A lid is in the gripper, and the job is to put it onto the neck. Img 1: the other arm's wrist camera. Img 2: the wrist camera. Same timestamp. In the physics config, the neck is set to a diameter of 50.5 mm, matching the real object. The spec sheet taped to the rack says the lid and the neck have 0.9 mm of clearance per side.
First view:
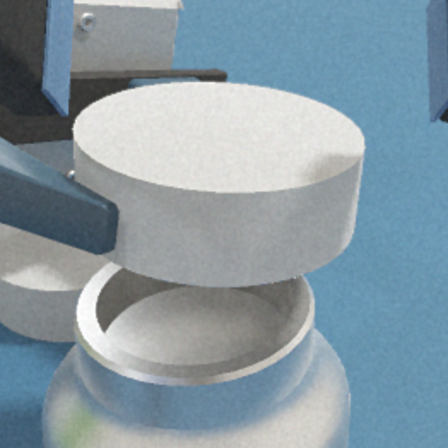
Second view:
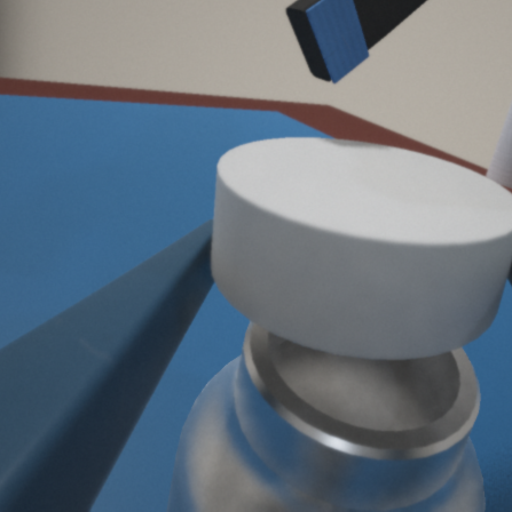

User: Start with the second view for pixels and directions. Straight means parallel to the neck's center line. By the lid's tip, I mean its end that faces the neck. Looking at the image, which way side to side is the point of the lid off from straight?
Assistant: Right

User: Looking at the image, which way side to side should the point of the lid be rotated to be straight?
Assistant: Left

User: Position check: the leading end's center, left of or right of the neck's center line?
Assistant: left
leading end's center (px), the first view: (218, 213)
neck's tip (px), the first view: (196, 298)
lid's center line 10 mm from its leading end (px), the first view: (220, 169)
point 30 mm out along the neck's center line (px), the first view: (191, 174)
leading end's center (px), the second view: (357, 263)
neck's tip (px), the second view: (365, 347)
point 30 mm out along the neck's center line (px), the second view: (402, 220)
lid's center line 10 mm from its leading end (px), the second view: (364, 218)
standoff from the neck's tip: 19 mm
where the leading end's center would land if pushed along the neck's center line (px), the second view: (336, 339)
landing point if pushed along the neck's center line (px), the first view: (220, 287)

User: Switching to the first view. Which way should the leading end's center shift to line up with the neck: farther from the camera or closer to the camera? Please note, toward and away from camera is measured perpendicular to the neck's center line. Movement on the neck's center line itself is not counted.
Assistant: closer

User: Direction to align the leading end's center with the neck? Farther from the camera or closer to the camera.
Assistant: closer

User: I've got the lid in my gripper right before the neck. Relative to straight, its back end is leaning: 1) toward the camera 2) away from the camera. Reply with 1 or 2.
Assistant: 2

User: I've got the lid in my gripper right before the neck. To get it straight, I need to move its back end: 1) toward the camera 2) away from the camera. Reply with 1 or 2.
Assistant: 1
